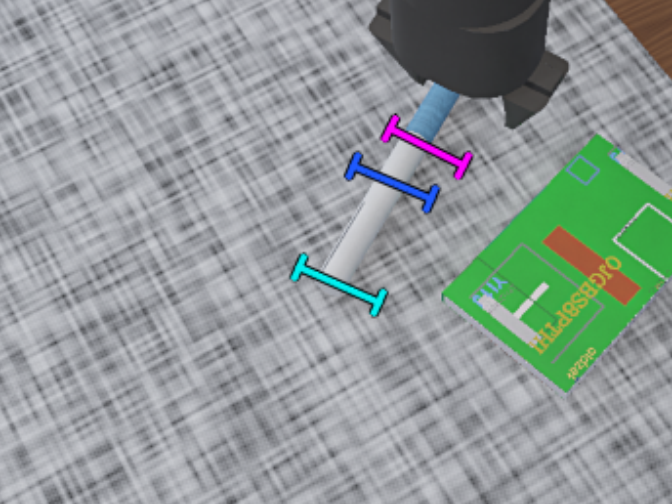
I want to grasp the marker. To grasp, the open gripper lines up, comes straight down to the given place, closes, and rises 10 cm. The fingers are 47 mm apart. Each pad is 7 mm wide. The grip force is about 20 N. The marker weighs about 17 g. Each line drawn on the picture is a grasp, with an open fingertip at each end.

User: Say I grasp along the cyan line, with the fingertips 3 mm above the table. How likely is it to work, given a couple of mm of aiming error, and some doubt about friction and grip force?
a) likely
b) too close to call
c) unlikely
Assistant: a
